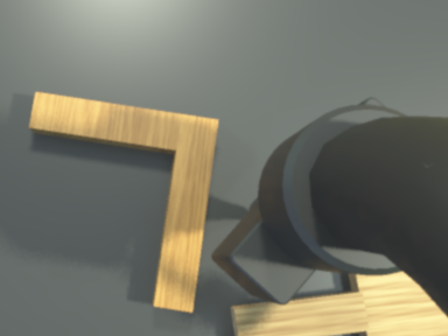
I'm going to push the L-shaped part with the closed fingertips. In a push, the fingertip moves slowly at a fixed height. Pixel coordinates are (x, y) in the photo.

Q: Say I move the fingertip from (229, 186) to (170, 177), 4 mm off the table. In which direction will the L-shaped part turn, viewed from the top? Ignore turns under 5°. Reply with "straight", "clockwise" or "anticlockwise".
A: straight
